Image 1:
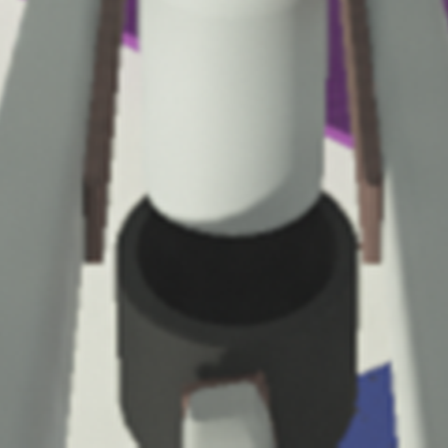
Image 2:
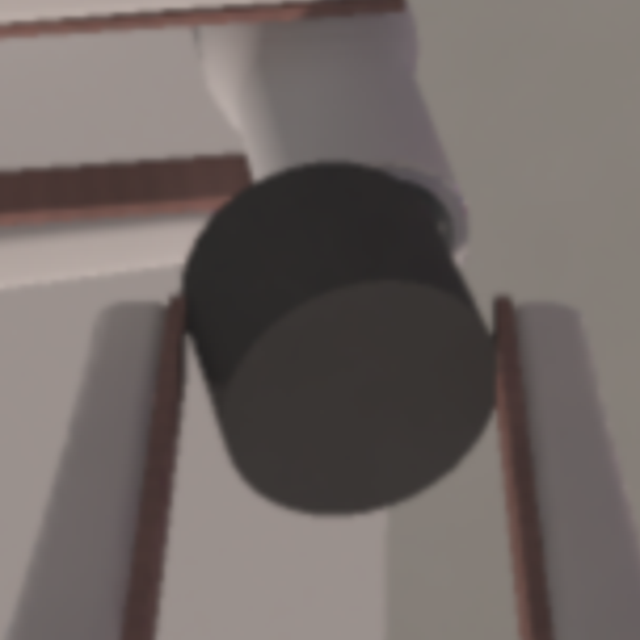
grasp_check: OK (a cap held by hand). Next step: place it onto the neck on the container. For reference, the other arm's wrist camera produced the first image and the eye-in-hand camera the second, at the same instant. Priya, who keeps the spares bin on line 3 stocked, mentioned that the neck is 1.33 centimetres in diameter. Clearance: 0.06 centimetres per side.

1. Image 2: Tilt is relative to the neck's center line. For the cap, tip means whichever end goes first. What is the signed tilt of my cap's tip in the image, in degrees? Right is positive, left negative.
-4°

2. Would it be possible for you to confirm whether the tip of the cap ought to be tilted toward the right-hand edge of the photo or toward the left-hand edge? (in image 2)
It ought to be tilted toward the right-hand edge.

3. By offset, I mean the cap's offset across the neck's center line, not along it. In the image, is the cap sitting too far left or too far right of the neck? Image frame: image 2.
Left

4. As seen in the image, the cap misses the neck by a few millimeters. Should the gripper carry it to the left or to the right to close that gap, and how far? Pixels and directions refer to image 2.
To the right, 5 mm

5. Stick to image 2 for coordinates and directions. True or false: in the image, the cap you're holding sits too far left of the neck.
True

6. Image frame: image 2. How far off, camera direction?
1 mm too close to the camera.
